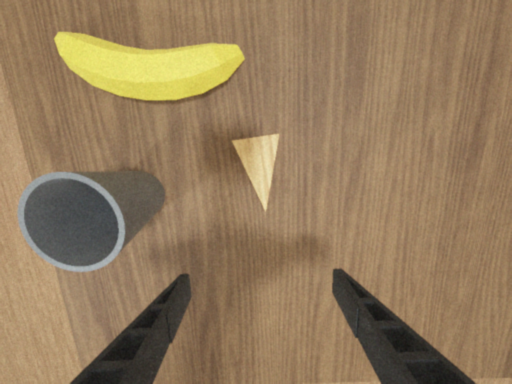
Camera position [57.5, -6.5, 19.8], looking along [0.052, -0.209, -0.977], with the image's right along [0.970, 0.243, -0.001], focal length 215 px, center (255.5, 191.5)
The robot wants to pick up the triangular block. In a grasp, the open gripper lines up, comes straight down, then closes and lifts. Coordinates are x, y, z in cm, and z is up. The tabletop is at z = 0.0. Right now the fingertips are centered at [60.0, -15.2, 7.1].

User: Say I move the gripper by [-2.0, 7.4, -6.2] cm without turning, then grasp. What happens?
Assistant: It's held firmly, and lifts cleanly.

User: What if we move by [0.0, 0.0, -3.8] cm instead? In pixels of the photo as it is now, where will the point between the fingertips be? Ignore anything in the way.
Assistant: [260, 254]

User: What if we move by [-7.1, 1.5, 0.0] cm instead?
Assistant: [158, 239]

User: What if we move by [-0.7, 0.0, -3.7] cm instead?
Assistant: [251, 253]

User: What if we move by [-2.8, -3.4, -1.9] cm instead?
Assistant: [215, 297]

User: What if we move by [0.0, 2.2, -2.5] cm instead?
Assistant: [267, 237]
